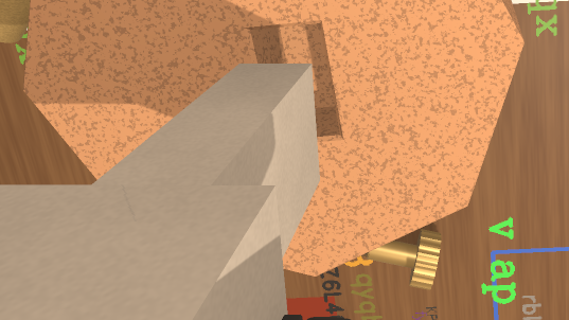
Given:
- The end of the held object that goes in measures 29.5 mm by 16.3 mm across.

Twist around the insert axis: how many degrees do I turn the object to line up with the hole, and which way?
6°, counterclockwise
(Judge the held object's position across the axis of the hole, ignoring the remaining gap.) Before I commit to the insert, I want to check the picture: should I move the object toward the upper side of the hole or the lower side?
Move it toward the upper side in the picture.
